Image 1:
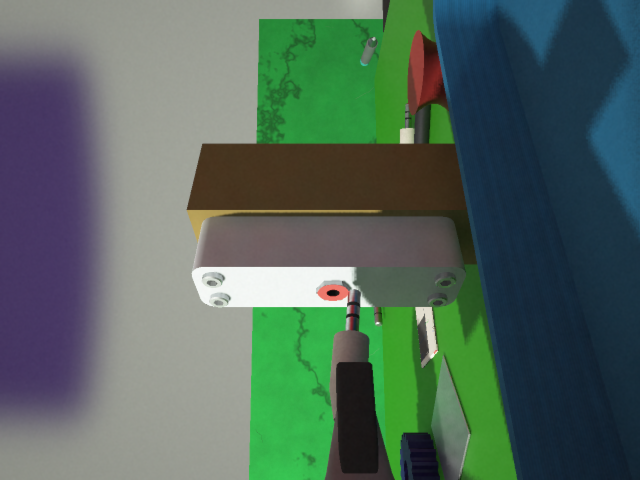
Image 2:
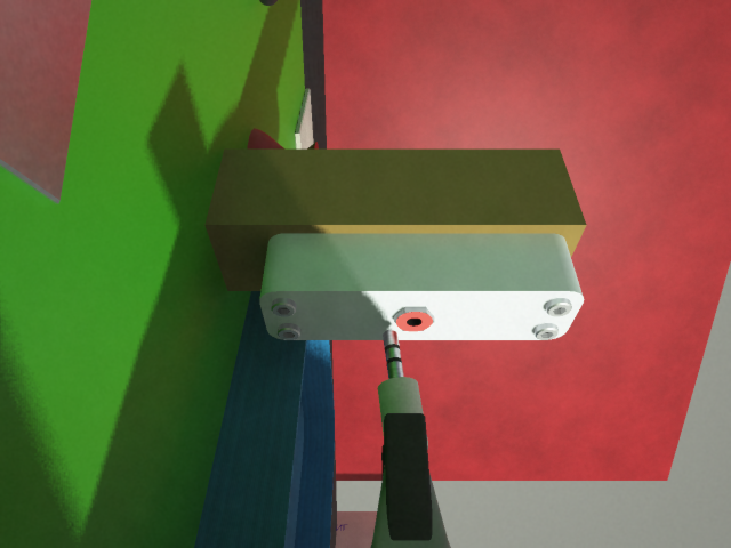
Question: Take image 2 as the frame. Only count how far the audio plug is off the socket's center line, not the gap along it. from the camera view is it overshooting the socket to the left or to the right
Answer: to the left
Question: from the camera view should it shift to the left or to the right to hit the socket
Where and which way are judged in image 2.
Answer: to the right
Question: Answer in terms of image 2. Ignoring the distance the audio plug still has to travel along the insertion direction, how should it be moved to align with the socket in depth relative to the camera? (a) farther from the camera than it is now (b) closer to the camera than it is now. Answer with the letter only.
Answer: b
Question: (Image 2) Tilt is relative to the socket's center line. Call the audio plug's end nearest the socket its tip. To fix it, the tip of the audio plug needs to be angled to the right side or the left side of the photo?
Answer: It needs to be angled to the right side.
